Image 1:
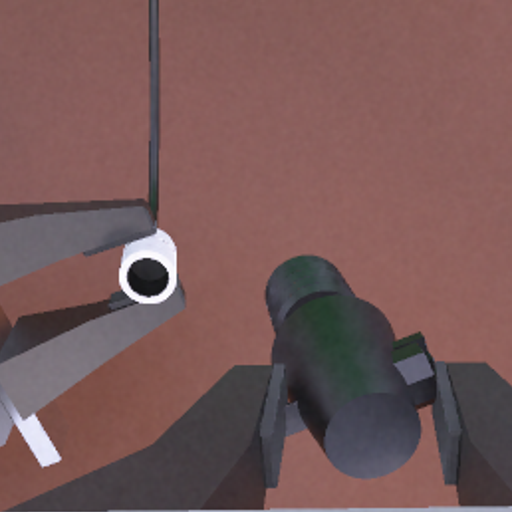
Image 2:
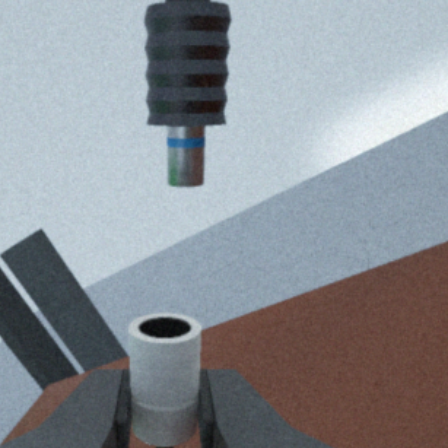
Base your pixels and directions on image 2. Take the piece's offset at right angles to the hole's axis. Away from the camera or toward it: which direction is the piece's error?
Away from the camera.

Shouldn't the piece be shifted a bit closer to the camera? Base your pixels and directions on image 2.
Yes

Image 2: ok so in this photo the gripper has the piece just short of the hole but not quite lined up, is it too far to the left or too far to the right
too far to the right

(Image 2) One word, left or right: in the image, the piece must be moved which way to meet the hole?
left

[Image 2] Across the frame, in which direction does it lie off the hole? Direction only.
right
